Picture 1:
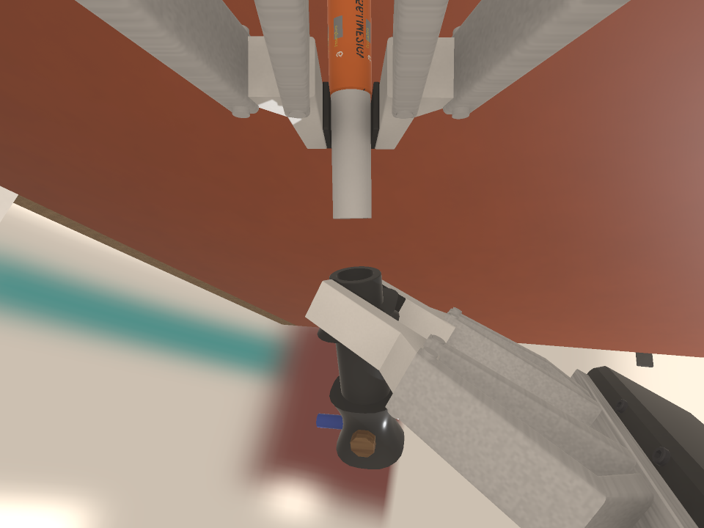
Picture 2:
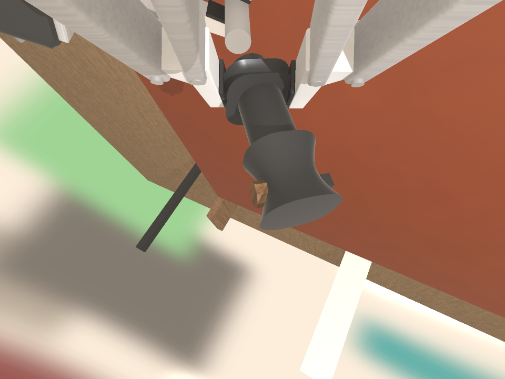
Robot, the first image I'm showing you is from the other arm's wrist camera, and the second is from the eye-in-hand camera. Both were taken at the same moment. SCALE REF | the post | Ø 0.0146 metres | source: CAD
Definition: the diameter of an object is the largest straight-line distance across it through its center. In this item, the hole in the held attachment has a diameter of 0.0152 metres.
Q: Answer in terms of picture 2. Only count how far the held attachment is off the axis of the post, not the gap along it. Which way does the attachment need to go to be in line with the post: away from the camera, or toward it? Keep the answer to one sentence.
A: It needs to go toward the camera.
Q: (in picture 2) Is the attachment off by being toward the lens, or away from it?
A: Away from the lens, 1 mm.
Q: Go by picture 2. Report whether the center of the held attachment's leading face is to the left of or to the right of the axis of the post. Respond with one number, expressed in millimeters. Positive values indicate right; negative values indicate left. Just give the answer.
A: 5
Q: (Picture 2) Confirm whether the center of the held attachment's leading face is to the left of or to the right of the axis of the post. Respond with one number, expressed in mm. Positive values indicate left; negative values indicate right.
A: -5
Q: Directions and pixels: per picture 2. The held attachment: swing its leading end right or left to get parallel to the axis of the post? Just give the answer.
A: Right
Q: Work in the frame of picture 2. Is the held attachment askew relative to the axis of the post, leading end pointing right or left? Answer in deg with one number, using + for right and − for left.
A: -11.5
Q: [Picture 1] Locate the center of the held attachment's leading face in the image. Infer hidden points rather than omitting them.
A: [355, 274]
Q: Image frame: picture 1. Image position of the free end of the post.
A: [352, 218]
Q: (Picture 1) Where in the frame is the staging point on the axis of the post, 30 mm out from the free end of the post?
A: [353, 295]
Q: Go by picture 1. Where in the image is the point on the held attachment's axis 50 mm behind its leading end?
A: [365, 380]
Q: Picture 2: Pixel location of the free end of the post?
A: [238, 42]
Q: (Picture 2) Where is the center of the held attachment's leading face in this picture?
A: [249, 71]
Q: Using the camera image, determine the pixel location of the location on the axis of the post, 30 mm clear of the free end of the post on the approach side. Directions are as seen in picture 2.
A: [239, 80]
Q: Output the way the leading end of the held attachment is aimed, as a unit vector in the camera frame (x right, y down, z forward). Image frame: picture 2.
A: [-0.25, -0.87, 0.42]
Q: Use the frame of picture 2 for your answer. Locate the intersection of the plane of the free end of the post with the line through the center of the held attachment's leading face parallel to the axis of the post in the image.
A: [247, 43]
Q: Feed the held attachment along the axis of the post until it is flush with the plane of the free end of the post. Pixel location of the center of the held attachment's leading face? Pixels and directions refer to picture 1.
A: [354, 218]
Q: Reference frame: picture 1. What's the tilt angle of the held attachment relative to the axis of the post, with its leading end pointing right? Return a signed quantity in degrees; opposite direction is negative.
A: -4.3
